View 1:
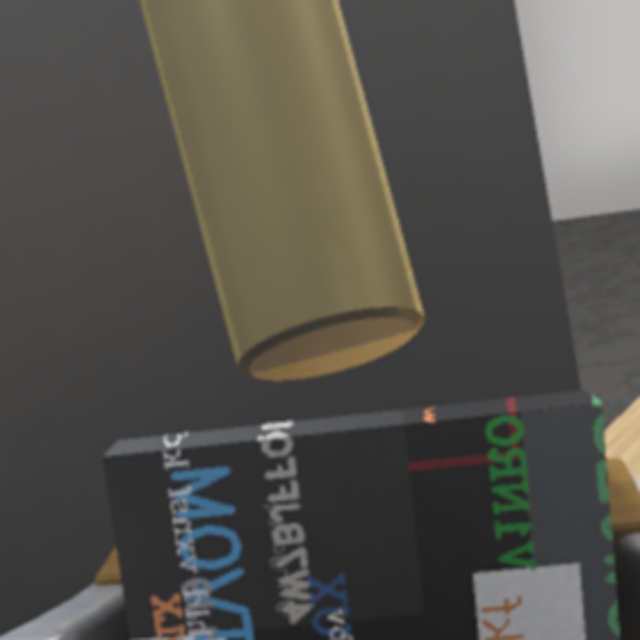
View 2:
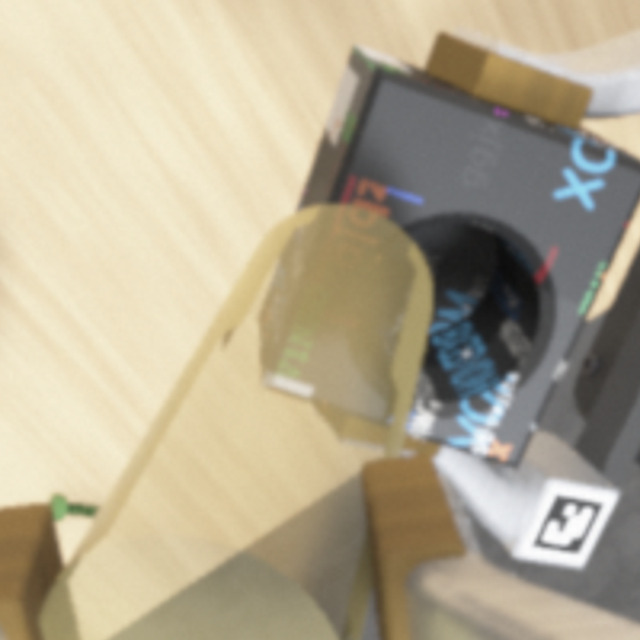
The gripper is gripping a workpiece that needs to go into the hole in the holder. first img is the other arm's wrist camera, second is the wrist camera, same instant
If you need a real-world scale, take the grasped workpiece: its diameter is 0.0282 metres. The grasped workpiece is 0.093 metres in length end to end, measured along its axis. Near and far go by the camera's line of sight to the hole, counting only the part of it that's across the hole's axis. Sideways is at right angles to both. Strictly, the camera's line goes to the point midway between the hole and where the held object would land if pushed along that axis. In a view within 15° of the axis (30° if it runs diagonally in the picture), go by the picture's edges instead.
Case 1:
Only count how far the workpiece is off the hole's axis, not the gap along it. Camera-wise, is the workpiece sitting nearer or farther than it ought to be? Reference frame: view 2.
nearer
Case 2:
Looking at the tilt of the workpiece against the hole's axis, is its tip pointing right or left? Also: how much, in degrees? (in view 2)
Right, 13°
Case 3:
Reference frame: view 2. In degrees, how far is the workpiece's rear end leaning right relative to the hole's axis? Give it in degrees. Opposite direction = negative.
-13
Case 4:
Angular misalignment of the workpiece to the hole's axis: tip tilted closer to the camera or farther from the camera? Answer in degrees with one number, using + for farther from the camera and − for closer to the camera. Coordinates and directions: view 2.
-1
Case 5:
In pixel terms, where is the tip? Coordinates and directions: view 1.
(333, 350)
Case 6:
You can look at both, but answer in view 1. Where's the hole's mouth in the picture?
(322, 419)
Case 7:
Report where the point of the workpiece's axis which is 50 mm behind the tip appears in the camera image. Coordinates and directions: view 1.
(246, 26)
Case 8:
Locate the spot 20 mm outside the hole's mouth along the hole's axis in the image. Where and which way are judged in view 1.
(303, 256)
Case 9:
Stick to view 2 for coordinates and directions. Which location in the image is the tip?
(338, 295)
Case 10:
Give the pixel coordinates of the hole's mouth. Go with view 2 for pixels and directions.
(450, 318)
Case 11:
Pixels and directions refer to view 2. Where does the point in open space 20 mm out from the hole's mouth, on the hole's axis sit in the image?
(471, 356)
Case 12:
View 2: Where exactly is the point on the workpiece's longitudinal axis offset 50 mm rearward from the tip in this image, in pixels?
(278, 447)
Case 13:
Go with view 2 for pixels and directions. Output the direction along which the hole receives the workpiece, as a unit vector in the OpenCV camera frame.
[0.00, -0.43, 0.90]
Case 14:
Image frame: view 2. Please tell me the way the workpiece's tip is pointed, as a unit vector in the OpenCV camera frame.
[0.20, -0.51, 0.83]
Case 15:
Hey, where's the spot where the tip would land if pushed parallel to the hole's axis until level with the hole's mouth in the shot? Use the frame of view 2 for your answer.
(334, 279)
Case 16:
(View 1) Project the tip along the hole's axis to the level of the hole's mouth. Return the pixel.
(341, 418)
